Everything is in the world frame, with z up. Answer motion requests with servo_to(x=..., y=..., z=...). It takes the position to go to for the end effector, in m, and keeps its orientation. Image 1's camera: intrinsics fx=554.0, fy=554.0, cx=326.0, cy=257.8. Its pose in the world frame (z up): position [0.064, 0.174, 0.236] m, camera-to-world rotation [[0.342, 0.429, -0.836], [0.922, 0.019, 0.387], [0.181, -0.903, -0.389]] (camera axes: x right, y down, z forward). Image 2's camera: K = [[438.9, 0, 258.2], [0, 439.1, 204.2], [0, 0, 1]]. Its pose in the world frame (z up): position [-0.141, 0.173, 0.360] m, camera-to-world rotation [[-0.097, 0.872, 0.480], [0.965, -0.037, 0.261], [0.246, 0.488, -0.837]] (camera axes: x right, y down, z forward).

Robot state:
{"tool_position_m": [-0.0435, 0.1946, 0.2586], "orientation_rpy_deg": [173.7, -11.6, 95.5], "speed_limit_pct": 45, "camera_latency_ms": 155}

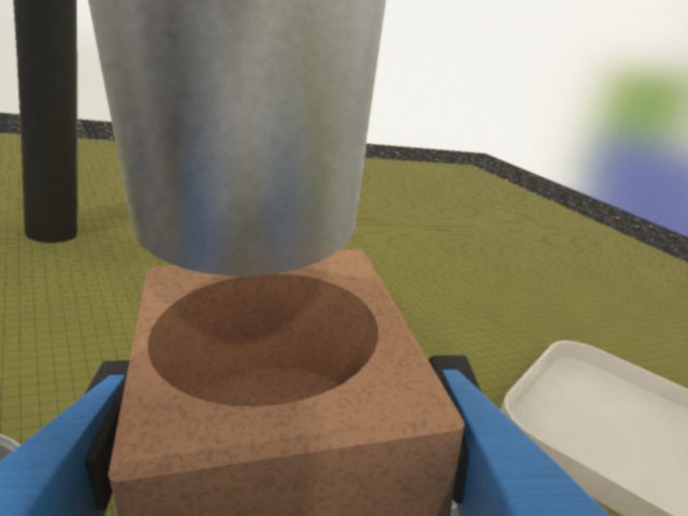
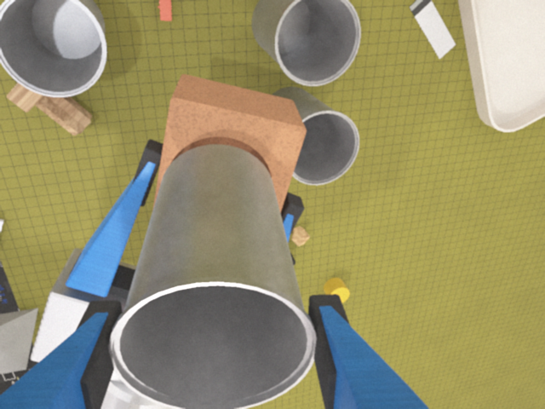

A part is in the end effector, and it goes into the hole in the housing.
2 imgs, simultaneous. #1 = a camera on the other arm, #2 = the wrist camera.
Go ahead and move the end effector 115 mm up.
servo_to(x=-0.0435, y=0.1946, z=0.3736)
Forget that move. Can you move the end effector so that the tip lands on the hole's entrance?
servo_to(x=-0.0345, y=0.2001, z=0.2341)
